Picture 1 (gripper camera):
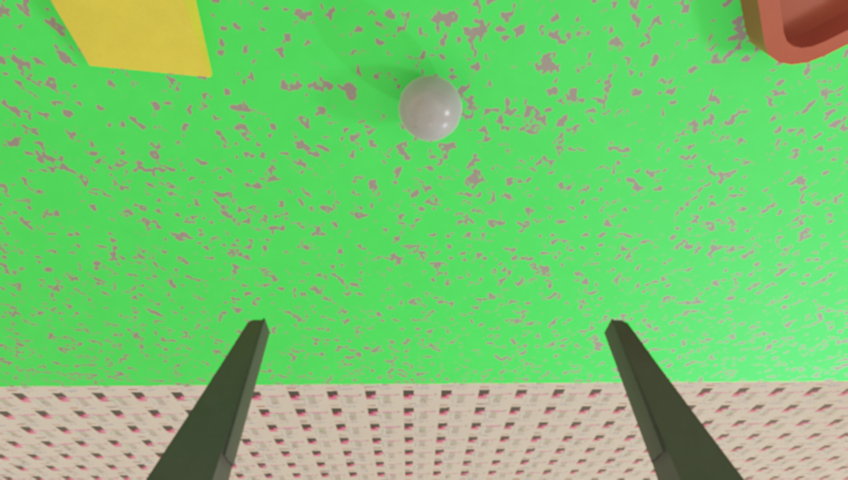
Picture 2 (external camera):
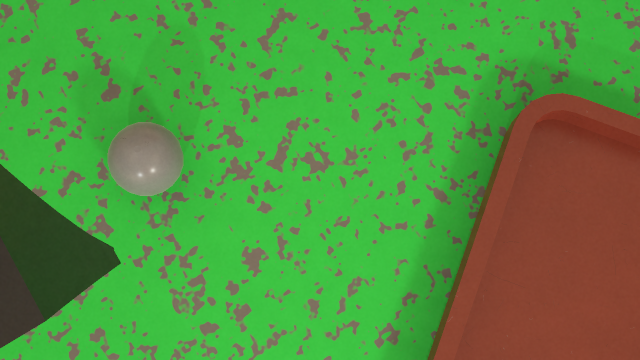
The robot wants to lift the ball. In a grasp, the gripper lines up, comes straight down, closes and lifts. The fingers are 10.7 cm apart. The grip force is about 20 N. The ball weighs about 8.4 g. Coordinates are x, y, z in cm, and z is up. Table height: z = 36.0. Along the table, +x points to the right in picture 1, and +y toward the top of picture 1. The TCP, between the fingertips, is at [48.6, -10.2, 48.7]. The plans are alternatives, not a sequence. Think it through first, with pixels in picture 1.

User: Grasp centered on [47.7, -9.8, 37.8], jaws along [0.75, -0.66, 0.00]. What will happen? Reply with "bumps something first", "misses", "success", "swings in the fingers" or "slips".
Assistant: Open fingertips: [314, 60] and [485, 189]
Their height above the table: 1.8 cm
Way in: clear.
The fingers overlap it by 0.7 cm from their tips.
They meet a corner or a slope.
That's too steep for friction to hold.
Answer: slips

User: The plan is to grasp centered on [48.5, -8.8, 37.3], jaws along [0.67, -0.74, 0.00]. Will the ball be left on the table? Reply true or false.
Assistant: Open fingertips: [339, 20] and [491, 175]
Their height above the table: 1.3 cm
Way in: clear.
The fingers overlap it by 1.7 cm from their tips.
Width at the pads: 2.9 cm
Once gripped, the pads press on it head-on.
Weight: about 8.4 g
Center of mass: [430, 108], 0.2 cm horizontally from the middle of where it's gripped
The pads can hold that.
Answer: false
